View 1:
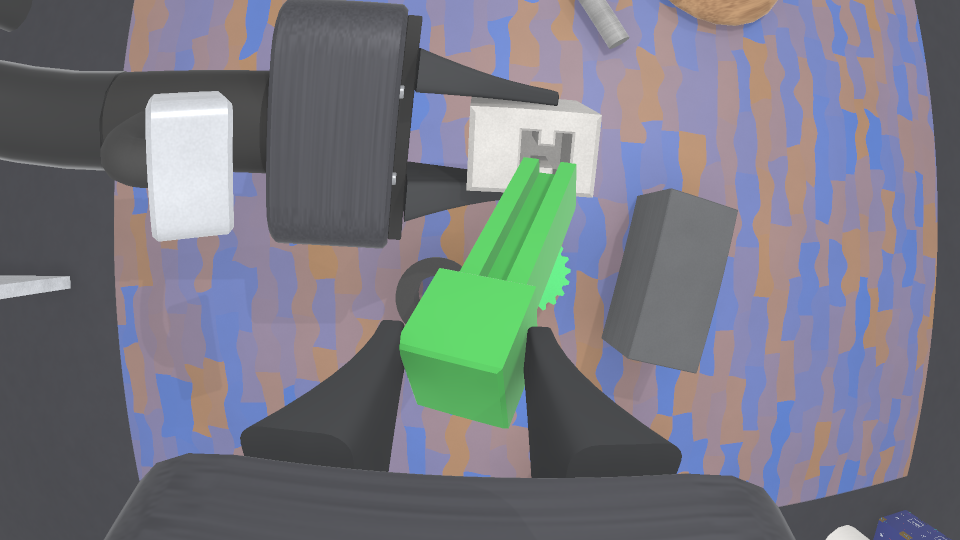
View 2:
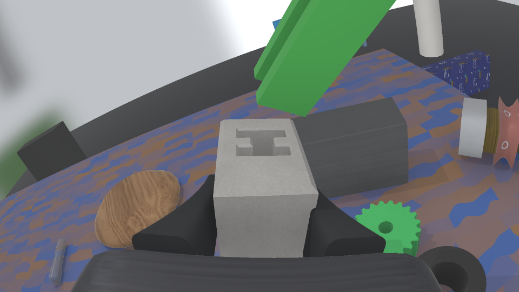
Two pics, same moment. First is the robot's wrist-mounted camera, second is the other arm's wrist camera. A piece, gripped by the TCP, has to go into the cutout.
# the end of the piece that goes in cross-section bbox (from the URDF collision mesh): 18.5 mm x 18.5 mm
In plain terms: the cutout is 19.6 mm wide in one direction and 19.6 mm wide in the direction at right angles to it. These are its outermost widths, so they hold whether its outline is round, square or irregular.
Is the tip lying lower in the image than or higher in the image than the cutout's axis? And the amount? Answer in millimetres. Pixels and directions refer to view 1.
Lower, 4.7 mm

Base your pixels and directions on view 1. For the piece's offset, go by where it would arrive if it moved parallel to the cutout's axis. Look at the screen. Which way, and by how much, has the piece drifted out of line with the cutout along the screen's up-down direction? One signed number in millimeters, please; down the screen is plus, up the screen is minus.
+4.7 mm

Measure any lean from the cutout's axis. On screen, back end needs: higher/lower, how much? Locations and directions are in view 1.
Higher, 20°

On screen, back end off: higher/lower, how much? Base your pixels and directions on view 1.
Lower, 20°

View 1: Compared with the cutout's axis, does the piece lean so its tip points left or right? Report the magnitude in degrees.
Right, 20°

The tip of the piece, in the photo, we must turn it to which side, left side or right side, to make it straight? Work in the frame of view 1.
left

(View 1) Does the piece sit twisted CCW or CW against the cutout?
It sits twisted 5° CCW.

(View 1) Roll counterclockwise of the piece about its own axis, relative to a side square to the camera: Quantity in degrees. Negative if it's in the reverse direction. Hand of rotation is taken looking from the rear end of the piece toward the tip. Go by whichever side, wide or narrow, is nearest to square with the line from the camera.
+21

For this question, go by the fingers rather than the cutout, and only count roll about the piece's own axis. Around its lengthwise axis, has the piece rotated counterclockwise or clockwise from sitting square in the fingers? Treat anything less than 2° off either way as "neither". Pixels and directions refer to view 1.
Counterclockwise
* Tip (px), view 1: [550, 181]
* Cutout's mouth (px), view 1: [545, 157]
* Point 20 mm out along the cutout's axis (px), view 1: [552, 168]
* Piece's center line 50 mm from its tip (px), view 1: [505, 279]
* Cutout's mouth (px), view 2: [263, 140]
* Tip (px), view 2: [278, 93]
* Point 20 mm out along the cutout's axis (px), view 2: [265, 92]
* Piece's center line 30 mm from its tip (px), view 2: [321, 27]
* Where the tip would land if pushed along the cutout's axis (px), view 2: [275, 140]
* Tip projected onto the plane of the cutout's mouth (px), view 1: [544, 169]
